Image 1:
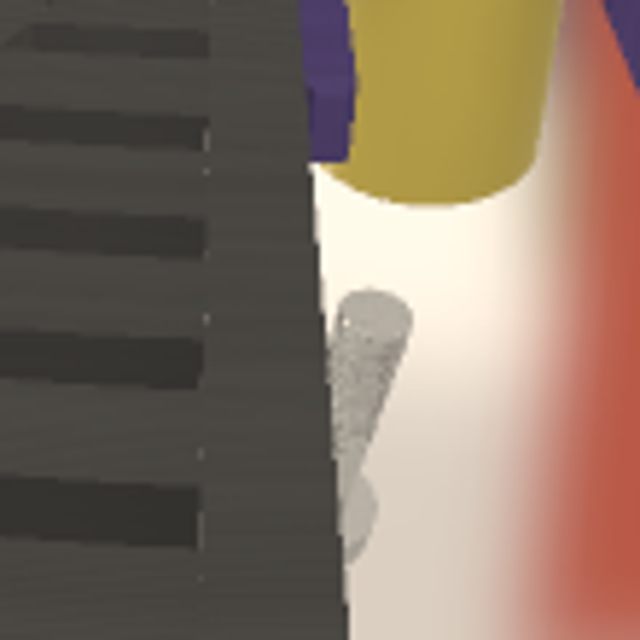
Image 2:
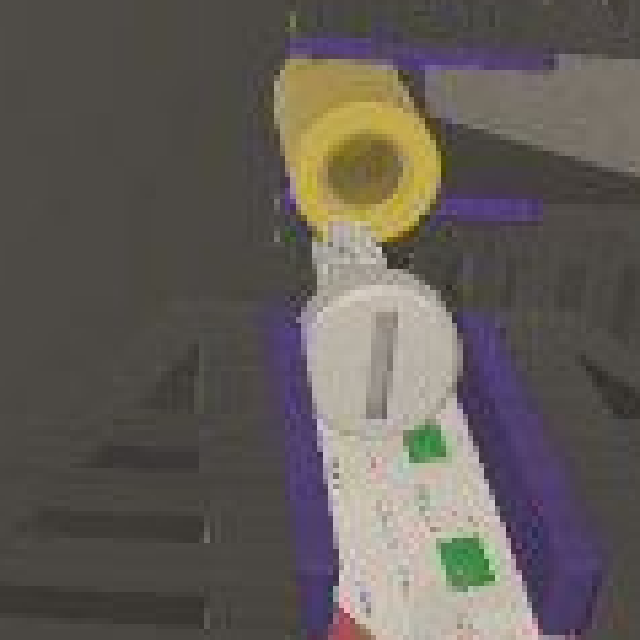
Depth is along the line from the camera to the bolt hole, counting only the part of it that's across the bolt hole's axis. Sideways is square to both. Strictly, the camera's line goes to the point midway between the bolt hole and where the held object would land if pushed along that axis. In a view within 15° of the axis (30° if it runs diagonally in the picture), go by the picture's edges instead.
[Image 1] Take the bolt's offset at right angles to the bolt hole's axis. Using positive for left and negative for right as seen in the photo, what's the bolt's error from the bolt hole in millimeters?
+1 mm
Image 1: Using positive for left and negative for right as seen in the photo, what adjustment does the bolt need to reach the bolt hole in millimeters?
-1 mm
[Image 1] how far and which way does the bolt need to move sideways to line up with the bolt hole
1 mm right
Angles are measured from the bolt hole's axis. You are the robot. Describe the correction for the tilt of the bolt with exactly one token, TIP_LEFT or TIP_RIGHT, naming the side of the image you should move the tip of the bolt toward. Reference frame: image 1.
TIP_LEFT
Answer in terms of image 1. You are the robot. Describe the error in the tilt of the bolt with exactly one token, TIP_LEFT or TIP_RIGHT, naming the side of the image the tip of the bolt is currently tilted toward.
TIP_RIGHT
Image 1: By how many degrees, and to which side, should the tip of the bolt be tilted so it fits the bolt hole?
7° to the left
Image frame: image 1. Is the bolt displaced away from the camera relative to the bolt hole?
Yes
